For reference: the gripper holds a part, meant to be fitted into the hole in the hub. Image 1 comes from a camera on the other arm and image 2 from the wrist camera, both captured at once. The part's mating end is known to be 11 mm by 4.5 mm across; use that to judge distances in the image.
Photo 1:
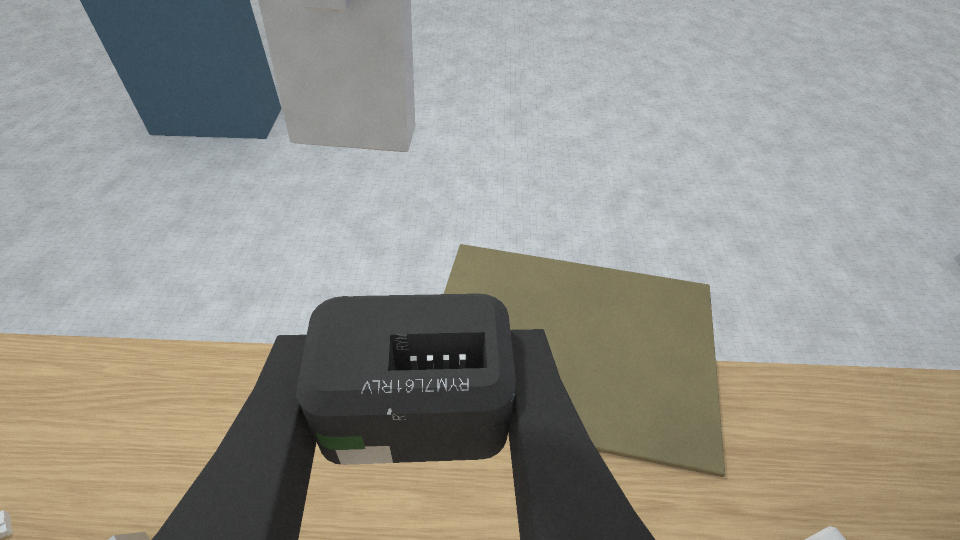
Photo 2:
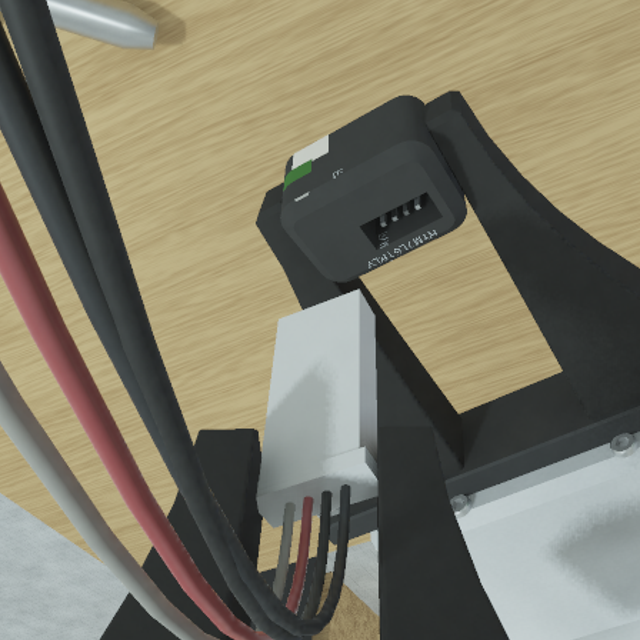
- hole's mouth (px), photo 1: (437, 350)
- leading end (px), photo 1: (354, 136)
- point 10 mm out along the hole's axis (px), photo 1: (435, 299)
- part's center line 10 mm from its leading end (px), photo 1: (341, 31)
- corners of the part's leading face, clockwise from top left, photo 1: (304, 120), (415, 128), (408, 154), (290, 144)
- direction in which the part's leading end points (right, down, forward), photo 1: [-0.05, 0.70, 0.71]
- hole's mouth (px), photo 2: (401, 221)
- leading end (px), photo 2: (326, 315)
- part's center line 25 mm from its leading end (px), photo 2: (318, 470)
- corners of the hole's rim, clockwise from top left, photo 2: (359, 226), (426, 191), (443, 216), (376, 250)
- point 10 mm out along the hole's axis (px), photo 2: (404, 262)
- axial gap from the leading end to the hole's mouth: 25 mm
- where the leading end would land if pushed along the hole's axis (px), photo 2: (329, 203)
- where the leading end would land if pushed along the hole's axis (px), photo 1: (380, 298)
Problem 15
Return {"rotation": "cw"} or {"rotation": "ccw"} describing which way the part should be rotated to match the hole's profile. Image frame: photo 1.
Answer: {"rotation": "ccw"}
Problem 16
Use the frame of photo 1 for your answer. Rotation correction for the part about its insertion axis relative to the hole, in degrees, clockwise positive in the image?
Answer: -7
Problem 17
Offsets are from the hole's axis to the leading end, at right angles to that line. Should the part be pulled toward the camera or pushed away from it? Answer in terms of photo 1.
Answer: pulled
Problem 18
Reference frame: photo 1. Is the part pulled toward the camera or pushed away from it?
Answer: pushed
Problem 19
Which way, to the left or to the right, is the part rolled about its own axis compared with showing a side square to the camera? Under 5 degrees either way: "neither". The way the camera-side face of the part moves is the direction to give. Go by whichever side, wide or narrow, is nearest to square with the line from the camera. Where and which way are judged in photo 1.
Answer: left
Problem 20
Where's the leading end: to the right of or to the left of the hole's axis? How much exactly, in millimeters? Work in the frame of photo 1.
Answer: left, 6 mm
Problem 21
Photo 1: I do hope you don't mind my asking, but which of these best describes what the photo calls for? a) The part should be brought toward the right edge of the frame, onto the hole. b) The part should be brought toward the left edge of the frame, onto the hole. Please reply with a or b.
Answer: a
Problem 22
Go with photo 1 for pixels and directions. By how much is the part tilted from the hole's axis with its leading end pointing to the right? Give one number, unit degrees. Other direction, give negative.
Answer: -1
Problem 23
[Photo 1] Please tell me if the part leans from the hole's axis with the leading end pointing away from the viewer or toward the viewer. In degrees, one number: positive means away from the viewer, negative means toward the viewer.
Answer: -3
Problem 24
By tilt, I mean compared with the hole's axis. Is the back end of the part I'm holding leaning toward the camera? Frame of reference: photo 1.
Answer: No.
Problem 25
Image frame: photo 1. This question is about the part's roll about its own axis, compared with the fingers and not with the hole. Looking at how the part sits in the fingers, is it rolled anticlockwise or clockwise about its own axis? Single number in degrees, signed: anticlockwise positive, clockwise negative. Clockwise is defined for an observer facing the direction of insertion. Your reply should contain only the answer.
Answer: 25
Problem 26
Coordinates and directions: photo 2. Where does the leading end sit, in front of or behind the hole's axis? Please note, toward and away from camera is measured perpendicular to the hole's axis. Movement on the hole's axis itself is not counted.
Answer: in front
